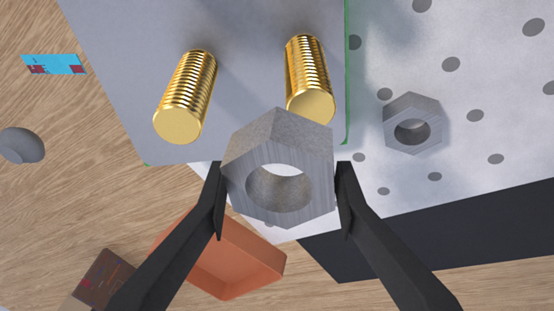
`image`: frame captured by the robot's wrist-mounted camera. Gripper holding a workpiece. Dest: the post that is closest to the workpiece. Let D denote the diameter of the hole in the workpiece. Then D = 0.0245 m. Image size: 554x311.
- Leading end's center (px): (284, 153)
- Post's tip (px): (311, 110)
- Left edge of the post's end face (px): (287, 112)
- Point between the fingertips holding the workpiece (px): (281, 172)
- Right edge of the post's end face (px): (334, 108)
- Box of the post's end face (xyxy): [287, 90, 334, 129]
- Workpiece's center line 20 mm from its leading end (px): (279, 188)
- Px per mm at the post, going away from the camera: 1.8
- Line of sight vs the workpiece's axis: 39°
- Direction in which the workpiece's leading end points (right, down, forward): [0.11, -0.63, 0.77]
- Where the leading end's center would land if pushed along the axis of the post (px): (283, 111)
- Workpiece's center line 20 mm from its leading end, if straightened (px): (285, 189)
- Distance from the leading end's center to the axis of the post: 13 mm
